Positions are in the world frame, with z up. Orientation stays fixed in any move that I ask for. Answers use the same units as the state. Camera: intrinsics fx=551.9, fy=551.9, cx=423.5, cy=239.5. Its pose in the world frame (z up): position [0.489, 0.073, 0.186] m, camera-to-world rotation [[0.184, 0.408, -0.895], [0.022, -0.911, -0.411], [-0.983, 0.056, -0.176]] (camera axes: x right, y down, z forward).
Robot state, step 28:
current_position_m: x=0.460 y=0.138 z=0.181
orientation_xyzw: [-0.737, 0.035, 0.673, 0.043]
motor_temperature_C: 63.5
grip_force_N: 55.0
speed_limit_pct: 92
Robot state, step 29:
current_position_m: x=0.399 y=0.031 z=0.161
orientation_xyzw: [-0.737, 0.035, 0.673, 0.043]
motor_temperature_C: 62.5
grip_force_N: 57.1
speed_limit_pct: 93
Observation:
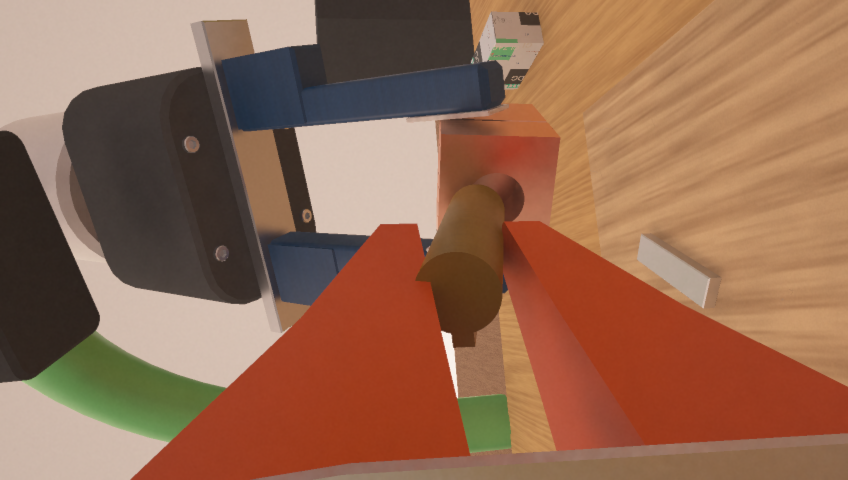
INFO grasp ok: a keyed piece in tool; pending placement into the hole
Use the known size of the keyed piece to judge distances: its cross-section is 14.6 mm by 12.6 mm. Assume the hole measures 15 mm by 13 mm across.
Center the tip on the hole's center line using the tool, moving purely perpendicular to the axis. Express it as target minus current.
x=0.001 y=0.002 z=-0.004

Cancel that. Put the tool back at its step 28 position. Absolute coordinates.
x=0.460 y=0.138 z=0.181
